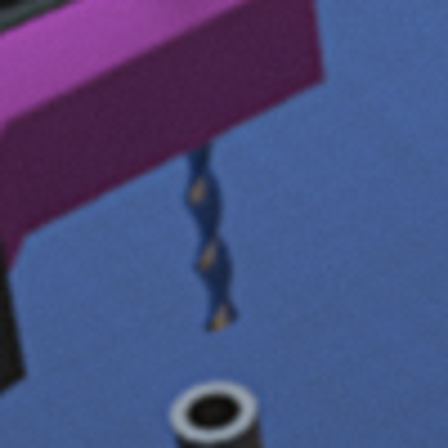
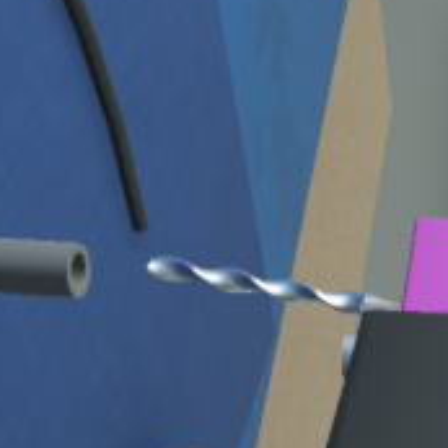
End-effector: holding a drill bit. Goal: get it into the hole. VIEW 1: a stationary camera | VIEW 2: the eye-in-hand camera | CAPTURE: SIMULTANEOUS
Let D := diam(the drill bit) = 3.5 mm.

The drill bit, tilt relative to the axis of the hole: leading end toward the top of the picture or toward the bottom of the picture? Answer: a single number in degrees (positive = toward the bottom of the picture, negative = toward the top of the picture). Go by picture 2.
-7
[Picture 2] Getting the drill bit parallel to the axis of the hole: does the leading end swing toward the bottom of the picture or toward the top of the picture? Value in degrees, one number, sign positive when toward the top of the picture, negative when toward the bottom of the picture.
-7
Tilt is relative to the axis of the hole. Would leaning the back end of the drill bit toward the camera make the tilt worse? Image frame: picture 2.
No
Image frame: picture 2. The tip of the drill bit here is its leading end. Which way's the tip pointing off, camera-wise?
Toward the camera.
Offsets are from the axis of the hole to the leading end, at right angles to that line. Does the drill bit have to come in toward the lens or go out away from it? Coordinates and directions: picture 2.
in
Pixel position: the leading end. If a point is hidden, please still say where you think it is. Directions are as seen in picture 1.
(220, 322)
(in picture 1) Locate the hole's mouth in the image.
(213, 411)
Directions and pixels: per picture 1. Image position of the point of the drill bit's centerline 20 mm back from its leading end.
(198, 171)
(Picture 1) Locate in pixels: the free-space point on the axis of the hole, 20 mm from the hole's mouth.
(179, 245)
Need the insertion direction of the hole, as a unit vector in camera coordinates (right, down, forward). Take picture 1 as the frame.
[0.03, 0.72, 0.70]
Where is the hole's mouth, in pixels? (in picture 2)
(79, 270)
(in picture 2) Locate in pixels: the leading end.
(151, 265)
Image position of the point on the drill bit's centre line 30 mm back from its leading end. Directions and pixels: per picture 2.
(362, 305)
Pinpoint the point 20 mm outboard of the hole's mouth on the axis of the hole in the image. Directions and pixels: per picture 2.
(220, 280)
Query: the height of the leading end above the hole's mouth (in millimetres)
9.6 mm
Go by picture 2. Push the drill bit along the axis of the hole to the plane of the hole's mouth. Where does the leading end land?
(85, 260)
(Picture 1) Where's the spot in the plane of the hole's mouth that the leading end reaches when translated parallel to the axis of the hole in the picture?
(236, 400)
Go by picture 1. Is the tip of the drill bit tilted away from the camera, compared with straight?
Yes
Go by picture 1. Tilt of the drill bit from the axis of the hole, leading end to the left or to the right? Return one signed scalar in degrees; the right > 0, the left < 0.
-2
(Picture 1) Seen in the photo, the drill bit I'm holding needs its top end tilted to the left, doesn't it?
Yes
